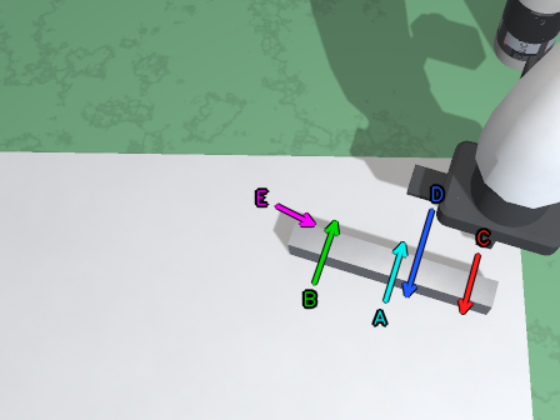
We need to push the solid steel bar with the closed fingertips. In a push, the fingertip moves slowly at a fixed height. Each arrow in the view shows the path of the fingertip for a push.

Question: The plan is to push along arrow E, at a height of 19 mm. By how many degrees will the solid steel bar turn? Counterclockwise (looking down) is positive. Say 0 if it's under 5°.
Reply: 0

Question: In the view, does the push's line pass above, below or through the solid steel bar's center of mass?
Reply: Through it

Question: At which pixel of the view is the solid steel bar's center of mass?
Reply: [391, 267]

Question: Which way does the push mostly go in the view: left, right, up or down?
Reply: right
